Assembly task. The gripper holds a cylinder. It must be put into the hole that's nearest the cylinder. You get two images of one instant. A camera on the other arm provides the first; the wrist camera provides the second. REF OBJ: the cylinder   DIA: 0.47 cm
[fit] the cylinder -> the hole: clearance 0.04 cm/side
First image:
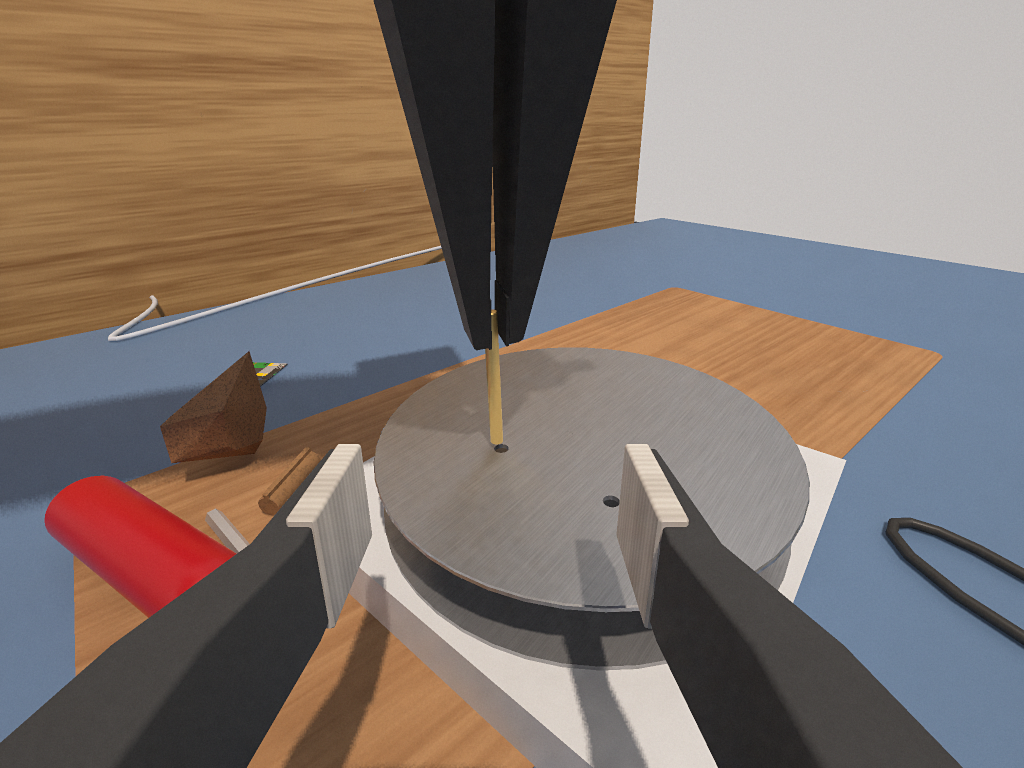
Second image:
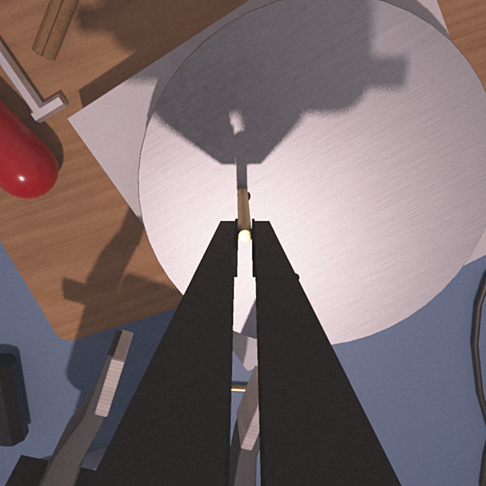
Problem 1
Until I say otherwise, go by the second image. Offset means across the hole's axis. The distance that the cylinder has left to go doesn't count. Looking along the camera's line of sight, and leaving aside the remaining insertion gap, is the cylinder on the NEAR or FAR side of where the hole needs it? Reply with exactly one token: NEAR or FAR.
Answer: NEAR
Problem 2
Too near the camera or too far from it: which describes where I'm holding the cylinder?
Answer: Too near the camera.
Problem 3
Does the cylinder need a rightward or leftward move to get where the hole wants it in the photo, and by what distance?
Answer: Rightward, 0.8 mm
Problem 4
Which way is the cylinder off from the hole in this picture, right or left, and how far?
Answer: Left, 0.8 mm
